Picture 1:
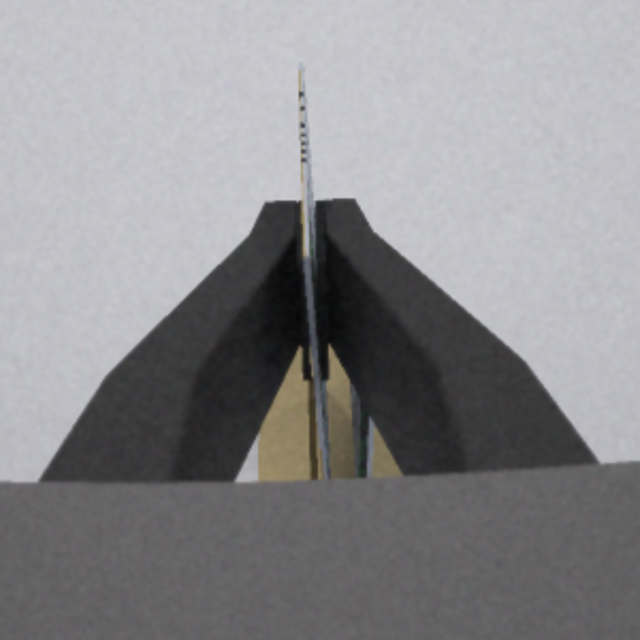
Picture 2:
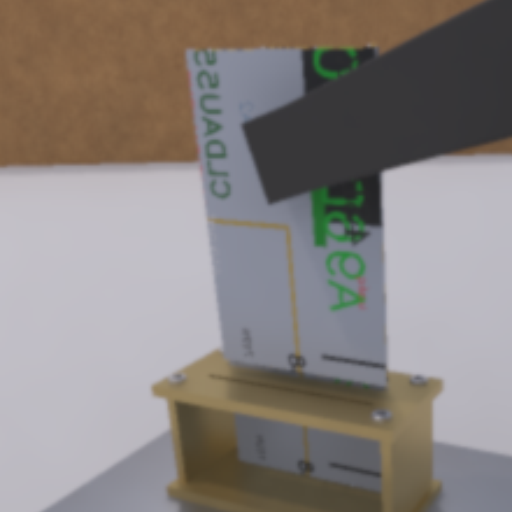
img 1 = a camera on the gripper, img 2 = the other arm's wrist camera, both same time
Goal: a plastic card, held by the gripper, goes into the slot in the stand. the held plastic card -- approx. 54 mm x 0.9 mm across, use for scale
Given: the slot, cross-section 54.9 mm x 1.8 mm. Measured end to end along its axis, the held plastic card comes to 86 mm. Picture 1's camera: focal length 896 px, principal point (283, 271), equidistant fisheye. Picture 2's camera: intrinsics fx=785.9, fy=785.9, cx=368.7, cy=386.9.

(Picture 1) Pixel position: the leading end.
(328, 465)
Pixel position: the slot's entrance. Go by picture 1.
(313, 464)
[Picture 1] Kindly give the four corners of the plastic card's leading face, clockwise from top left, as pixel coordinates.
(322, 379), (326, 379), (333, 564), (329, 564)
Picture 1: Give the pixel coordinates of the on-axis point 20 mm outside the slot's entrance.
(311, 410)
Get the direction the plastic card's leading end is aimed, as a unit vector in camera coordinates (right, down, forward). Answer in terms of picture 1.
[0.08, 0.74, 0.67]
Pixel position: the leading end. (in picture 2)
(302, 372)
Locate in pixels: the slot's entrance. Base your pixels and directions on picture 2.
(286, 389)
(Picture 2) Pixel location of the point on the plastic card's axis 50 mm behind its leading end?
(288, 197)
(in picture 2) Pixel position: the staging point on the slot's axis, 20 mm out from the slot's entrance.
(281, 323)
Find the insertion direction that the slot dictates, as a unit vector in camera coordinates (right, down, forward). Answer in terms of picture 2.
[0.03, 0.92, 0.40]
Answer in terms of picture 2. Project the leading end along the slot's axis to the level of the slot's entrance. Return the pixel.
(303, 387)
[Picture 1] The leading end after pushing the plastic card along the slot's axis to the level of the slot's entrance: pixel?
(328, 477)
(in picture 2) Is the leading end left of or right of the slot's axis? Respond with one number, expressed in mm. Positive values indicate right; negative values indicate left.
5
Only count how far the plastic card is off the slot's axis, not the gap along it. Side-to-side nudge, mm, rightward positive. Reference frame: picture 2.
-5 mm
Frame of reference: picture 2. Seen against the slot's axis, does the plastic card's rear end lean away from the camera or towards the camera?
towards
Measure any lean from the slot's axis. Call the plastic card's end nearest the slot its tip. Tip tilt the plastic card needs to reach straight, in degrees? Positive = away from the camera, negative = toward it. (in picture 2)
-2°
